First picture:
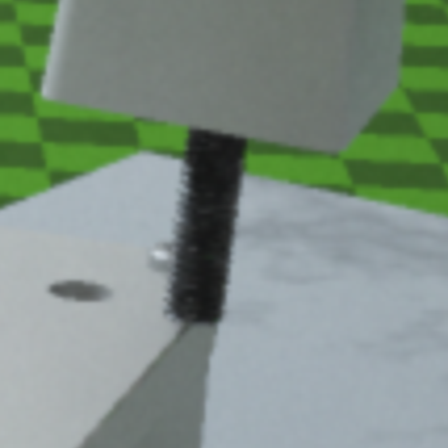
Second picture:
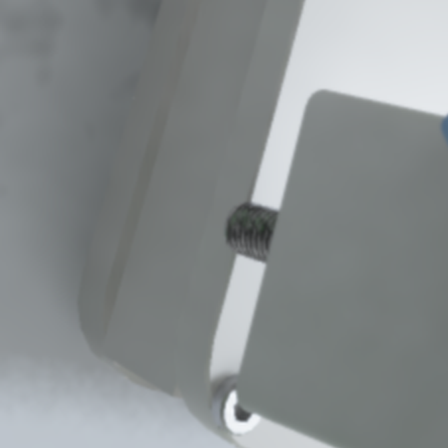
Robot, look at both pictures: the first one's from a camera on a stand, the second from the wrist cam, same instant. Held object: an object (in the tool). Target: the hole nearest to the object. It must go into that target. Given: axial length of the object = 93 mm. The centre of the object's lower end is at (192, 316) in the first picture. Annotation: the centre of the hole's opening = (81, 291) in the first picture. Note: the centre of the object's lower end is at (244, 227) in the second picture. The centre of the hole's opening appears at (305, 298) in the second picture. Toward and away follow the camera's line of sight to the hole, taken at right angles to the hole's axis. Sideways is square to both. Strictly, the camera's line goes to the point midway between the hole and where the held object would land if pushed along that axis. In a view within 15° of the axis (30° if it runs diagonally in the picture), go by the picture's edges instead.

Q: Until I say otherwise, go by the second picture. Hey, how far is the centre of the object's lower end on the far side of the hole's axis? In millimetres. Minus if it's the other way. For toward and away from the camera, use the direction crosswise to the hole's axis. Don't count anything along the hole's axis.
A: -12.9
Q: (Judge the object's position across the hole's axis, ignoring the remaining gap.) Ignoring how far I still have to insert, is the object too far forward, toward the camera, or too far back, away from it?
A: It's too far forward.
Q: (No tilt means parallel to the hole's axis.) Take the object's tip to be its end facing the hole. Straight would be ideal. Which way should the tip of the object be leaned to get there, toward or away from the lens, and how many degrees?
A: Toward the lens, 3.0°
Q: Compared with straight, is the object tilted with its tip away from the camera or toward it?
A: It's tilted with its tip away from the camera.
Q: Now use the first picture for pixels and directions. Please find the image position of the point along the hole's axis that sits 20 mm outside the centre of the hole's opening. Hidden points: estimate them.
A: (96, 87)
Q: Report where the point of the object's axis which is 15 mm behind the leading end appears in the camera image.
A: (213, 164)
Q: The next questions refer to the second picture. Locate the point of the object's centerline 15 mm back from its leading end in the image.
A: (334, 256)
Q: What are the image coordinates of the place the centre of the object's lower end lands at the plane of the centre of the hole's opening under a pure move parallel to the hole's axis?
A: (239, 226)
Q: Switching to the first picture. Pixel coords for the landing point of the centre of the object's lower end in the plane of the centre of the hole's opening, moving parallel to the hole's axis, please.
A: (191, 326)
